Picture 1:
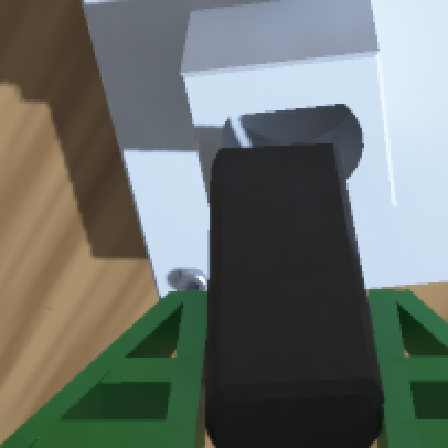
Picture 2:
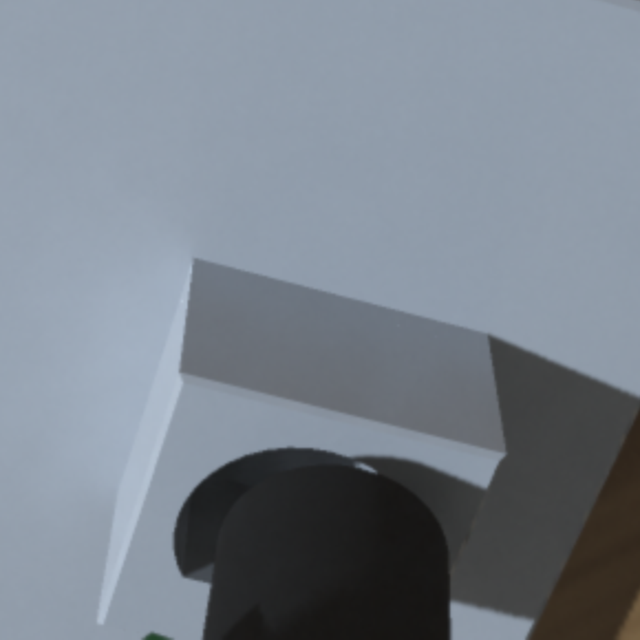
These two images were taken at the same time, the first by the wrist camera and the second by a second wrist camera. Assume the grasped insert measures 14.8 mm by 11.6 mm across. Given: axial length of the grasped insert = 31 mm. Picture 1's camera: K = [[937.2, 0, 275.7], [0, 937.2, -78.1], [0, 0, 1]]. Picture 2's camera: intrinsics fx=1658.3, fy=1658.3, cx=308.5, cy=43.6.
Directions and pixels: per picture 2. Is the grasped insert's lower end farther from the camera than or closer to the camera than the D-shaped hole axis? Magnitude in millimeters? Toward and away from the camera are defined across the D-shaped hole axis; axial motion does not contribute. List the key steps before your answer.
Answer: Picture 2: tip at (333, 549), D-shaped hole at (295, 545)
Picture 1: tip at (277, 171), D-shaped hole at (292, 144)
Let g be the gap along the axis, d the offset away from picture 2's camera, and s the offset to the right in picture 2
s ≈ 2.4 mm
In picture 2 it looks 0.2 mm out along the axis: 0.67 g + 0.74 d - 0.01 s = 0.2
In picture 1 it looks 2.9 mm out along the axis: 0.62 g - 0.72 d + 0.31 s = 2.9
Solving: g = 1.9 mm, d = -1.4 mm
Answer: 1.4 mm closer
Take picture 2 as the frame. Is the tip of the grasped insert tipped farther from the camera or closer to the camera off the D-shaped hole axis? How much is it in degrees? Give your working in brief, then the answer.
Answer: If it were straight, the grasped insert would be seen about 42° from end-on
It's seen about 41° from end-on
Its tail end leans 42 - 41 = 1° closer to the camera, so its tip points farther from the camera
Answer: 1° farther
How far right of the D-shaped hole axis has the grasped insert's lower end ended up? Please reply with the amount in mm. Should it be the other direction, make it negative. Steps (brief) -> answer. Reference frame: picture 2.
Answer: Tip at (333, 549), D-shaped hole at (295, 545)
Gap along the axis ≈ 1.9 mm
Pushed straight in, it lands at (332, 529)
Its miss has a component of 37.4 px right
Scale that way ≈ 15.31 px/mm
Offset = 37.4 / 15.31 = 2.4 mm
Answer: 2.4
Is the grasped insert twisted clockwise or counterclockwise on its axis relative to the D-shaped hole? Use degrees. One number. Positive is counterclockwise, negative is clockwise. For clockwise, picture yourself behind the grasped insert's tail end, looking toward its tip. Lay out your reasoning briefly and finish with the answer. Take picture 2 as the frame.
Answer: Across its tip, its midline runs from (239, 512) to (425, 585)
Matched to the D-shaped hole, that would run from (235, 522) to (429, 576)
So it's rolled about 7° clockwise
Answer: -7
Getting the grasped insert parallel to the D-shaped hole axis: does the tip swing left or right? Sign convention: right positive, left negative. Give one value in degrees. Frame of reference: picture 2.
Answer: -3
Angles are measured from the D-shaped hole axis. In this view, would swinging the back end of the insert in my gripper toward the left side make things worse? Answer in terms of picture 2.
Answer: Yes
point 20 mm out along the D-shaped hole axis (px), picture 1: (294, 282)
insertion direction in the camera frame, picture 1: [0.01, -0.43, 0.91]
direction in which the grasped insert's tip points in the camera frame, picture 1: [-0.05, -0.42, 0.91]
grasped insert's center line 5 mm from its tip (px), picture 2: (329, 605)
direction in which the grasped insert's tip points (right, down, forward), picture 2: [0.06, -0.41, 0.91]
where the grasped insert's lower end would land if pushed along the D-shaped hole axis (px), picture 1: (277, 160)
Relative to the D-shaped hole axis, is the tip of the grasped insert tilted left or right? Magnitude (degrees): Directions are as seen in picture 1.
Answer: 3° left
